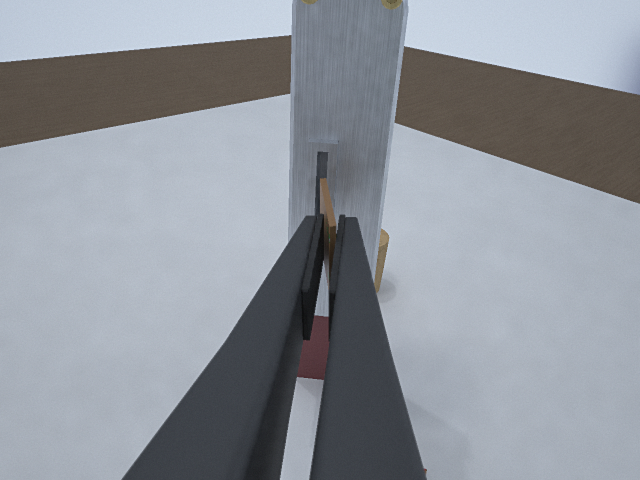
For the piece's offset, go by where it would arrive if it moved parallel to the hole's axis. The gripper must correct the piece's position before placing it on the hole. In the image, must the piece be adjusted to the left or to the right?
To the left

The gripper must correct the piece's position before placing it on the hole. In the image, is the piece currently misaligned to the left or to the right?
To the right

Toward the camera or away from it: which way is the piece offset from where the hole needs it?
Away

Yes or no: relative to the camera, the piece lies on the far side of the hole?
Yes

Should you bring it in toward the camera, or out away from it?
In toward the camera

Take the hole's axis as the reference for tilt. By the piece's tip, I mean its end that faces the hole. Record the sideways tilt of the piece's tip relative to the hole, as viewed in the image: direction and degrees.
Left, 10°

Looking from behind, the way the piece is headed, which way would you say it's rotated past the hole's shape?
Counterclockwise.

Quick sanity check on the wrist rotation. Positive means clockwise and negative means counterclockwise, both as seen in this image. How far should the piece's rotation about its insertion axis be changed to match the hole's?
3°
